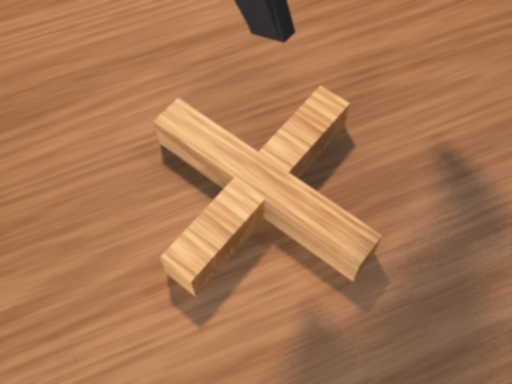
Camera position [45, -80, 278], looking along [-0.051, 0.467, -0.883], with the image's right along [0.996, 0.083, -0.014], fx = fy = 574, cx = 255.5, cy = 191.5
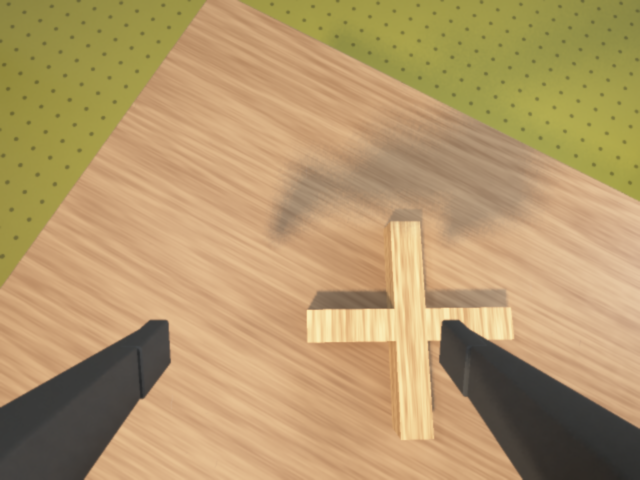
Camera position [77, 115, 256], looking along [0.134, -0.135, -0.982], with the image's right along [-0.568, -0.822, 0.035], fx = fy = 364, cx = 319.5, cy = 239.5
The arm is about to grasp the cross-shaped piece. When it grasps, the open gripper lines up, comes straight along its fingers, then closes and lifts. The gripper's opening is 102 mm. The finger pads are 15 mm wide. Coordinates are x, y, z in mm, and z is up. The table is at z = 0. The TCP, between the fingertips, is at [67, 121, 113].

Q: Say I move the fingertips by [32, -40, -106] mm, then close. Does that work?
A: No

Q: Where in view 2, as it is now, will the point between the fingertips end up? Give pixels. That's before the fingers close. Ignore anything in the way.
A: [328, 254]

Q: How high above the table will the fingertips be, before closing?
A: 8 mm
